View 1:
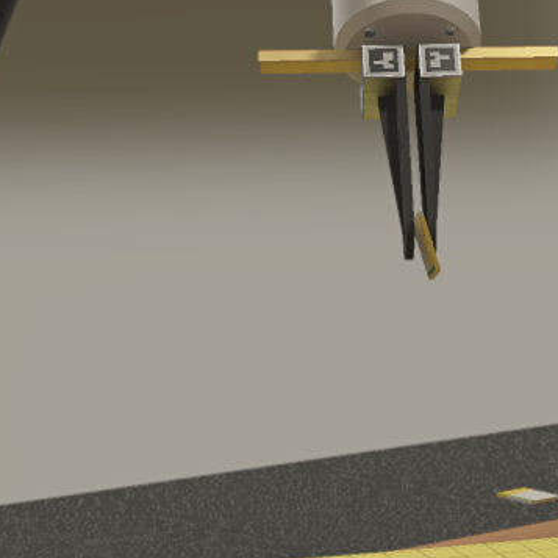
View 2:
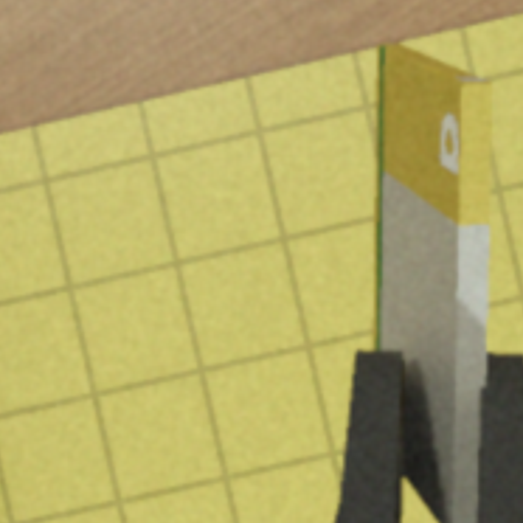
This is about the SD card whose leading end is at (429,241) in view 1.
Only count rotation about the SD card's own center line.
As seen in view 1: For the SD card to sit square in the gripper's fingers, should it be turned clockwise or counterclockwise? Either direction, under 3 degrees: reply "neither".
clockwise
